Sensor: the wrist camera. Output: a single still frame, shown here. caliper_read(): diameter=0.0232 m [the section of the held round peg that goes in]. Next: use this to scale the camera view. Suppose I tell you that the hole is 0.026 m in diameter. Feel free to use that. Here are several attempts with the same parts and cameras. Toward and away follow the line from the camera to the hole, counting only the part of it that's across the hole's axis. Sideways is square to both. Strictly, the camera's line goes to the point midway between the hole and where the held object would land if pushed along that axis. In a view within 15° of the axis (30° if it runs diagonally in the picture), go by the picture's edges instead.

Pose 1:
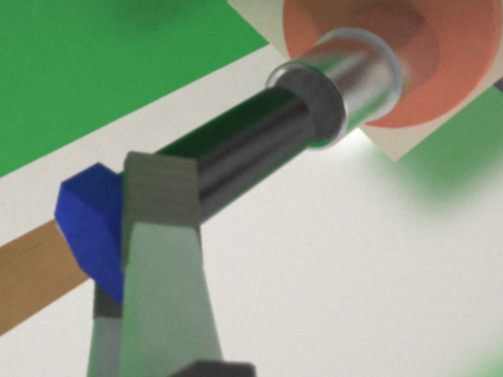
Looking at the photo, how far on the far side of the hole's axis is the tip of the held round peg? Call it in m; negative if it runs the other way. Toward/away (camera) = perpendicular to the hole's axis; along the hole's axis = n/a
0.000
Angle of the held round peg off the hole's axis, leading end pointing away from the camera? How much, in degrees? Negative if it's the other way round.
0
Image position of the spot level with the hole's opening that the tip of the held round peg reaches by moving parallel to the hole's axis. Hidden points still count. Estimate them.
(302, 108)
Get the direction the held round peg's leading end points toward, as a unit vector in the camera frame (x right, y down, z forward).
[0.75, -0.42, 0.50]

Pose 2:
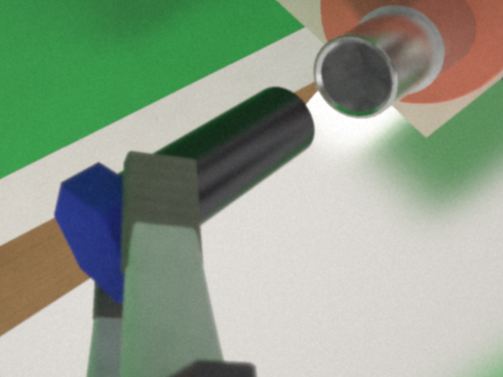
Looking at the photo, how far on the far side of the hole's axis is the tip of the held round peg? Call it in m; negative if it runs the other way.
0.001
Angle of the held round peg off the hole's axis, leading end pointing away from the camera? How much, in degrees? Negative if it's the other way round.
0
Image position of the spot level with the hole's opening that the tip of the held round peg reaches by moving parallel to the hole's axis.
(348, 78)
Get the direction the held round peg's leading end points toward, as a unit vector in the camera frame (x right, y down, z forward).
[0.75, -0.42, 0.50]

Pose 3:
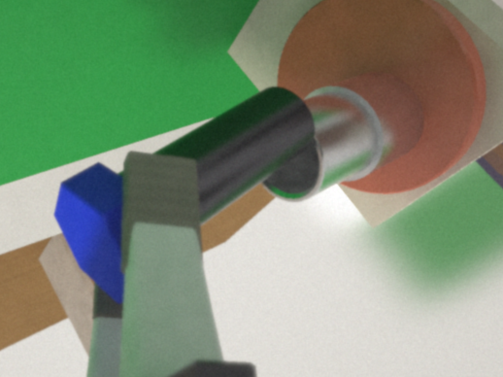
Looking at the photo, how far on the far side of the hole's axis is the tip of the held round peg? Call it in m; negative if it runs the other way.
-0.008
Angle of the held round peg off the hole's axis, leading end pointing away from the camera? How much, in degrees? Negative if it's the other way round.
-3
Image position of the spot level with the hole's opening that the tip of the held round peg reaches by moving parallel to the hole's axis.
(286, 119)
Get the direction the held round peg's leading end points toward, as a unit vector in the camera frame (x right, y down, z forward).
[0.75, -0.42, 0.50]

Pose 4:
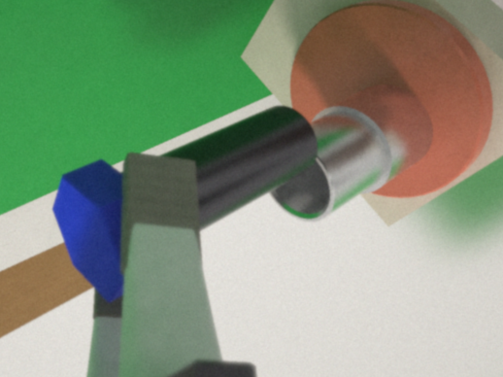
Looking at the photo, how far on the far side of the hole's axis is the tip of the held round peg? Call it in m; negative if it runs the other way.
-0.016
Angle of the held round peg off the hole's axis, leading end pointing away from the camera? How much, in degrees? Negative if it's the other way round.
3
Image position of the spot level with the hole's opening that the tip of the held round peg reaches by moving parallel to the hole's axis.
(303, 131)
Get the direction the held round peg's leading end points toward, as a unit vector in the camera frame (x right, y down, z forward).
[0.79, -0.33, 0.52]

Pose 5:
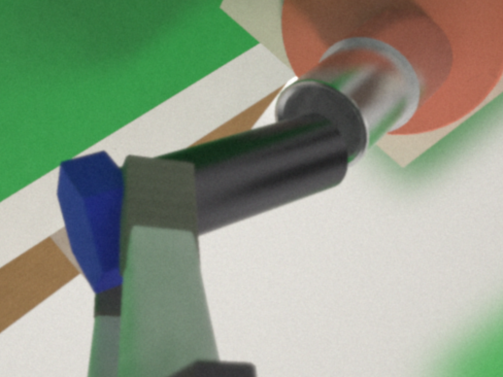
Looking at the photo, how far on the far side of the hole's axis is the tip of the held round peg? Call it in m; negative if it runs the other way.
-0.001
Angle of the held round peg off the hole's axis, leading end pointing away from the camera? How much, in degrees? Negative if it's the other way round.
-5
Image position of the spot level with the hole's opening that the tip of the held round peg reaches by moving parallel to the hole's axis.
(331, 138)
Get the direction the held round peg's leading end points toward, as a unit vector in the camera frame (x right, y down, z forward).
[0.90, -0.25, 0.36]

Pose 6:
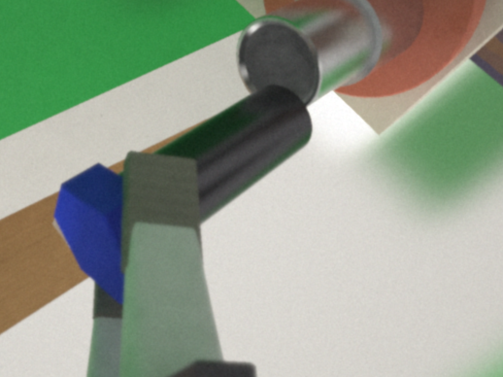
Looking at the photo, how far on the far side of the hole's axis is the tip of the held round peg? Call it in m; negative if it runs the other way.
0.008
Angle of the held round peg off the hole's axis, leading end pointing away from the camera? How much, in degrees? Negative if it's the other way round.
0
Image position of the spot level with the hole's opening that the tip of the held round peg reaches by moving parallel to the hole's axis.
(283, 116)
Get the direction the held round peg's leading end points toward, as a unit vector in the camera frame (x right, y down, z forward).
[0.74, -0.43, 0.51]

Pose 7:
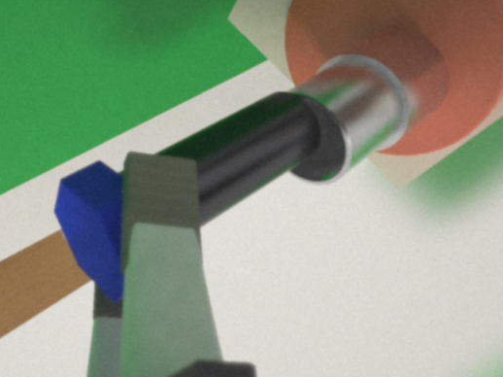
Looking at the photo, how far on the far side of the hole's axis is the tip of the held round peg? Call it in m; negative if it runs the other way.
0.001
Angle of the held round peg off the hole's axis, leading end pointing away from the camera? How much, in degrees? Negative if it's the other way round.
-1
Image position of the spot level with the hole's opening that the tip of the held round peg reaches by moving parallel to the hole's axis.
(289, 125)
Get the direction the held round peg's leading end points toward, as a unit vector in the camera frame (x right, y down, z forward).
[0.78, -0.39, 0.48]

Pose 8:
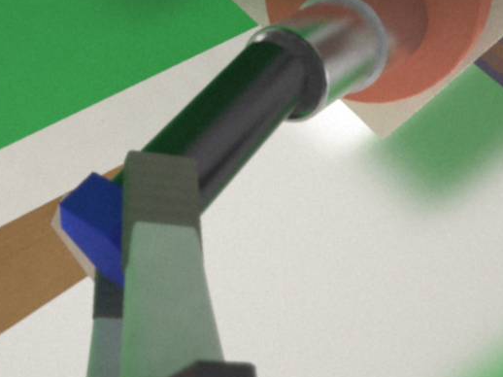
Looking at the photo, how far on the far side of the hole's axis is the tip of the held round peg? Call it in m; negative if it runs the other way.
-0.001
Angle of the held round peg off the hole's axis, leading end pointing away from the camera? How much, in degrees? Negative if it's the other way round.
-6
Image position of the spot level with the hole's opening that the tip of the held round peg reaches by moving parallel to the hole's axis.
(279, 70)
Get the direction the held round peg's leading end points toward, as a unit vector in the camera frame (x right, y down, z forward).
[0.65, -0.64, 0.41]
